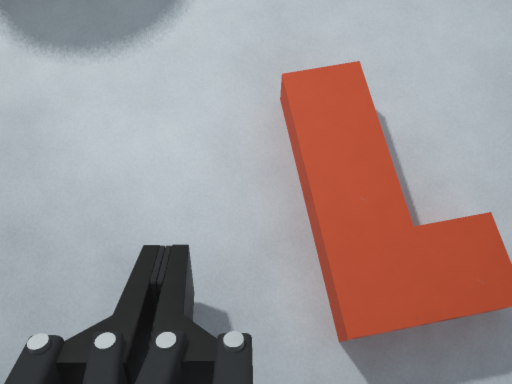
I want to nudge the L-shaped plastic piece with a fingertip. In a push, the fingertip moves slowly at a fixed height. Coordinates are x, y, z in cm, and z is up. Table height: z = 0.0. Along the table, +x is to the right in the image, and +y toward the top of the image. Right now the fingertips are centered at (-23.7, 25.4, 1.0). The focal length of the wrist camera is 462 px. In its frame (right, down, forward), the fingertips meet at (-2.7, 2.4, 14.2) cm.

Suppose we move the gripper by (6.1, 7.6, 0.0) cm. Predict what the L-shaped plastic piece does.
It slides, and turns clockwise by about 35° (seen from above).

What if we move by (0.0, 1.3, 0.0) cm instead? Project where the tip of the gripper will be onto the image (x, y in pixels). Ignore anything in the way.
(172, 230)
